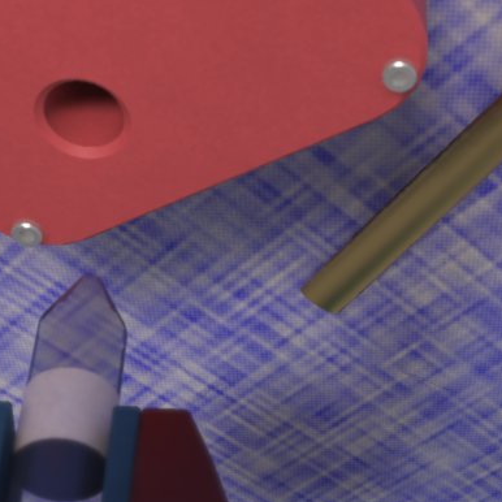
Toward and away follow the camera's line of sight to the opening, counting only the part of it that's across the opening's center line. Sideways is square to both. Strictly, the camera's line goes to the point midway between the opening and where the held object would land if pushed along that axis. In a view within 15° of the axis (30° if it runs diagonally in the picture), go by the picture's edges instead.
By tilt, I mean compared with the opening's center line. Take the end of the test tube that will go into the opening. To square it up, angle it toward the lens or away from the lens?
Toward the lens
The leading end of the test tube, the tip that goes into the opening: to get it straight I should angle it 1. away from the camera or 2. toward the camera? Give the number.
2
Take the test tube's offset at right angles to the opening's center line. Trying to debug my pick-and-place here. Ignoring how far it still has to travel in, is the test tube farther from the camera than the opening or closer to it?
Closer
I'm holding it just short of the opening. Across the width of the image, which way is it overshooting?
To the right.
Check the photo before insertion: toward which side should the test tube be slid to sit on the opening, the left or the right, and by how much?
The left, 5.5 mm
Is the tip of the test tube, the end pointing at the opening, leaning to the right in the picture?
No
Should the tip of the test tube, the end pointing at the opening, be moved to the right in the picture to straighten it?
Yes
